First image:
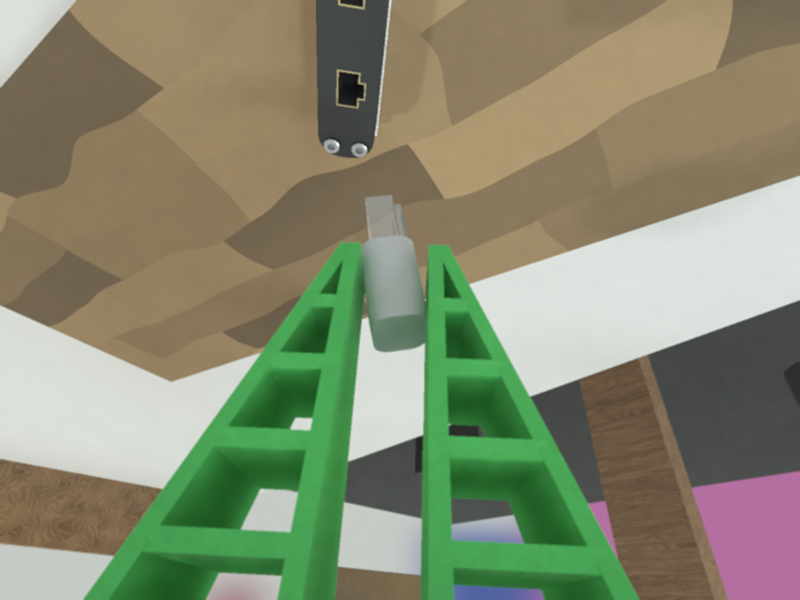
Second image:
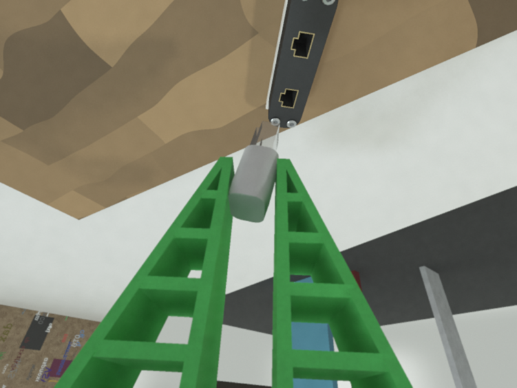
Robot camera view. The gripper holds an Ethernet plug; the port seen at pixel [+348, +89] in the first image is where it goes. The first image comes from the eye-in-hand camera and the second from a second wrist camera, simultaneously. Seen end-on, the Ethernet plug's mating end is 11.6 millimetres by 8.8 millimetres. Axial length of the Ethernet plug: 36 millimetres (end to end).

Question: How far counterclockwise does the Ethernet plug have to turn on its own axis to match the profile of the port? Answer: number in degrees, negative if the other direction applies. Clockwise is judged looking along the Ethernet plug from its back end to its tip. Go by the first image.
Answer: -7.9
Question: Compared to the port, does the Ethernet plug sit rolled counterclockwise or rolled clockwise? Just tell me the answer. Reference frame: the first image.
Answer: Counterclockwise
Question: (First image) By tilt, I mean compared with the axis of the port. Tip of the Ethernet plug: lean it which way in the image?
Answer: Right
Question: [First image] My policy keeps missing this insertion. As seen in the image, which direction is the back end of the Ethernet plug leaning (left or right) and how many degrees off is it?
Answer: Right, 11.0 degrees
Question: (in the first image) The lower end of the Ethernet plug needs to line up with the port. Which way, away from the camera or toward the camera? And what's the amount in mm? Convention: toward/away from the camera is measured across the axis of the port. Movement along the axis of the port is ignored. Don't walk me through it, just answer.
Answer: 6 mm away
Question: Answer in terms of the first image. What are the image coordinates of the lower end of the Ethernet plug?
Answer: [379, 212]
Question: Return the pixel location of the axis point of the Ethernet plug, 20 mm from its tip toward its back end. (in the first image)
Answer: [389, 274]
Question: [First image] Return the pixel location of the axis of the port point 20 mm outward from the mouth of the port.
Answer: [340, 122]
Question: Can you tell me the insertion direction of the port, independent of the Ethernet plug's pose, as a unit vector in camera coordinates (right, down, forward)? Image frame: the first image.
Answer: [0.04, -0.80, 0.60]
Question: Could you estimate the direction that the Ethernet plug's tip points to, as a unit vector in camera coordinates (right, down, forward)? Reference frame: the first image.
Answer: [-0.15, -0.81, 0.57]
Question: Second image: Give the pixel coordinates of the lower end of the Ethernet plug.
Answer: [270, 133]
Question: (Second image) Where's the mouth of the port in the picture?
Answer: [303, 45]
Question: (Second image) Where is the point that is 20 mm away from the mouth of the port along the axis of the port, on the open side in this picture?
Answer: [305, 66]
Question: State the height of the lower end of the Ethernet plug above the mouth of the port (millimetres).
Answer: 64
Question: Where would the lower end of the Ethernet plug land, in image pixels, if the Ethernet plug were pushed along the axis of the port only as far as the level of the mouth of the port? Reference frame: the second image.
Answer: [272, 49]
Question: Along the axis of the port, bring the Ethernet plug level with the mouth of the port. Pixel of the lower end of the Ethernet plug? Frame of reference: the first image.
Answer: [393, 83]
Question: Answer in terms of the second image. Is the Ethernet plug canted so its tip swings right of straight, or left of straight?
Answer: Right
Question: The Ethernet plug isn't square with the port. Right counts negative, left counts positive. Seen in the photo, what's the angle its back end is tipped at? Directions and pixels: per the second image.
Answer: 10.7°
